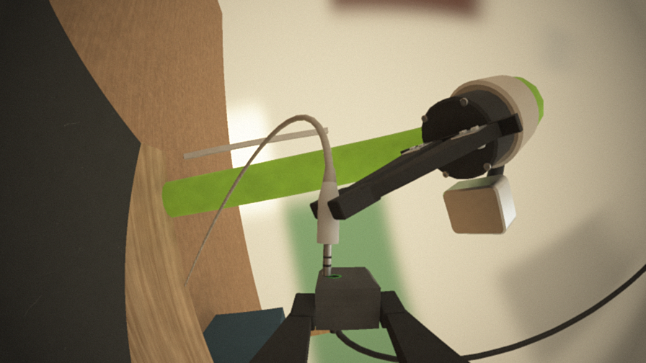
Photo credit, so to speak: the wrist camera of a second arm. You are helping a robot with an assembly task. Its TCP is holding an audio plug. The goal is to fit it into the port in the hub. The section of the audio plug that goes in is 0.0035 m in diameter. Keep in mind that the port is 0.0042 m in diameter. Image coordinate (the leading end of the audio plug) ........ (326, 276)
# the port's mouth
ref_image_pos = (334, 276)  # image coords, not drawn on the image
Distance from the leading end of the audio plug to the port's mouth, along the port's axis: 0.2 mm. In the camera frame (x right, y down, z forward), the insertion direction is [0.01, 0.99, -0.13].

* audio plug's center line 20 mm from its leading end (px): (328, 228)
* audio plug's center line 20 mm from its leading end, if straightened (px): (326, 228)
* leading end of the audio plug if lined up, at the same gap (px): (334, 276)
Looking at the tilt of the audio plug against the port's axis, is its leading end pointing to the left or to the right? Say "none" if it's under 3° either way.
none
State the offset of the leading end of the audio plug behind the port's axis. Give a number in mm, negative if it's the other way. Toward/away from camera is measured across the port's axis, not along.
0.1
